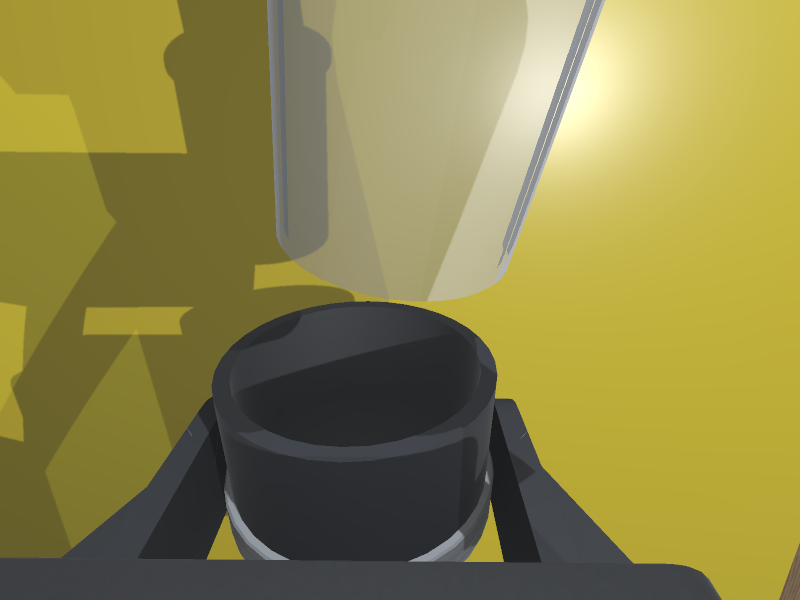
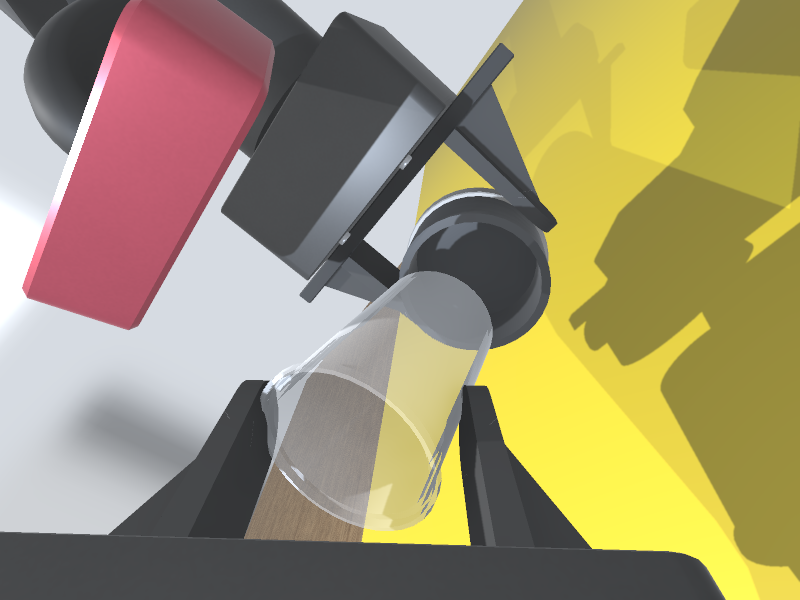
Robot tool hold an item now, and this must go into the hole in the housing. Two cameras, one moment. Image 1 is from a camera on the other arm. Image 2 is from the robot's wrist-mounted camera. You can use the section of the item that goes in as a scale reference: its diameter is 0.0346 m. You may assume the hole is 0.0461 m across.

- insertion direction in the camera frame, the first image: [-0.01, 0.91, 0.42]
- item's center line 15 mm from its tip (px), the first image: [411, 132]
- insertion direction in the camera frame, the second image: [0.19, -0.44, 0.88]
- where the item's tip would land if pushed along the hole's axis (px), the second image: [444, 287]
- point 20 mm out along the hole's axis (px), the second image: [469, 313]
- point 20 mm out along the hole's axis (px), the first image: [353, 260]
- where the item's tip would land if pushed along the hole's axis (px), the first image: [394, 380]
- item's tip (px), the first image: [395, 234]
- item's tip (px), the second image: [435, 324]
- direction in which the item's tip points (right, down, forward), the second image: [0.40, -0.42, 0.82]

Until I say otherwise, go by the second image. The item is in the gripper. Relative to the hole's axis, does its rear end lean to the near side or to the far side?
far side

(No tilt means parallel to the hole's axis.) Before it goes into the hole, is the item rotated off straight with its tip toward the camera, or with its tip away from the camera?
It's rotated with its tip toward the camera.

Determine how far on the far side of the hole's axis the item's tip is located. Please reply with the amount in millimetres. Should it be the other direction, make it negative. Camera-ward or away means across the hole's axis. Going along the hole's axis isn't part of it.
2.2

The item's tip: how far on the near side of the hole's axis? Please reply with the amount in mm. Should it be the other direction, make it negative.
-2.2
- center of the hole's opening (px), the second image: [472, 286]
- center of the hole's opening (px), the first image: [357, 359]

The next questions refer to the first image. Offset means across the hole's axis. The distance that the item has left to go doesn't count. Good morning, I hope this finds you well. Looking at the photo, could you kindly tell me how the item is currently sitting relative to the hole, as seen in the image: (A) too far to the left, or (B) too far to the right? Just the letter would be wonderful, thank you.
B
